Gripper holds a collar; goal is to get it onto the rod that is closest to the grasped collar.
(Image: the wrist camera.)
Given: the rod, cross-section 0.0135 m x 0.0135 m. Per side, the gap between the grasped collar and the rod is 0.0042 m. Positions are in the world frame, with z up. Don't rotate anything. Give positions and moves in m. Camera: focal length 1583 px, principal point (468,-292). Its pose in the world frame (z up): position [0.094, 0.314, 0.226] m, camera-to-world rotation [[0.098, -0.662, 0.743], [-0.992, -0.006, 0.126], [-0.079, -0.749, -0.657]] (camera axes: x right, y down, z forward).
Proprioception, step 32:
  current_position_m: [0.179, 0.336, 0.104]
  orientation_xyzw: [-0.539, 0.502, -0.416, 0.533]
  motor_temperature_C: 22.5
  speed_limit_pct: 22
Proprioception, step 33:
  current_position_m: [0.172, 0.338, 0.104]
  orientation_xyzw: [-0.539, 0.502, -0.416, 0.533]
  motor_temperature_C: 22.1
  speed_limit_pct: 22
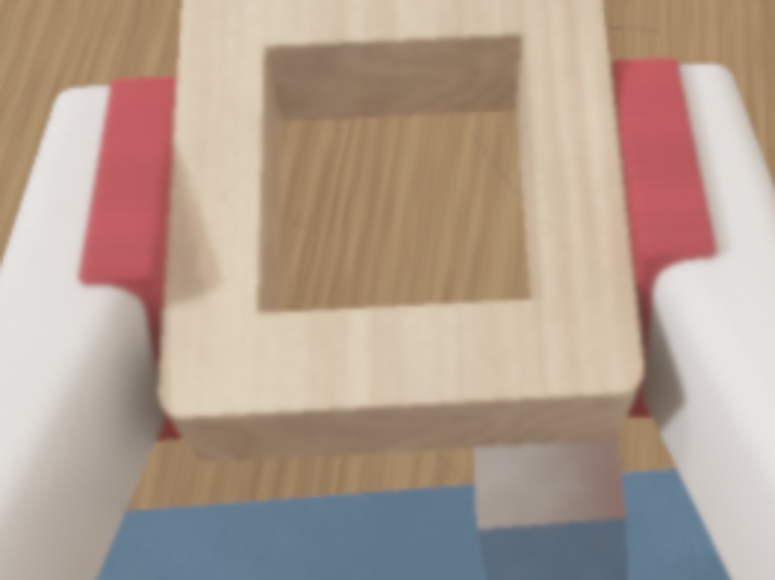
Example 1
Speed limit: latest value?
22%
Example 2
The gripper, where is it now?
[0.172, 0.338, 0.104]
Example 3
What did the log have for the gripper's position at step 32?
[0.179, 0.336, 0.104]
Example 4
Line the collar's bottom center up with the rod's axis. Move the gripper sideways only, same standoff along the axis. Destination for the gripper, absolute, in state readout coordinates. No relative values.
[0.164, 0.326, 0.104]
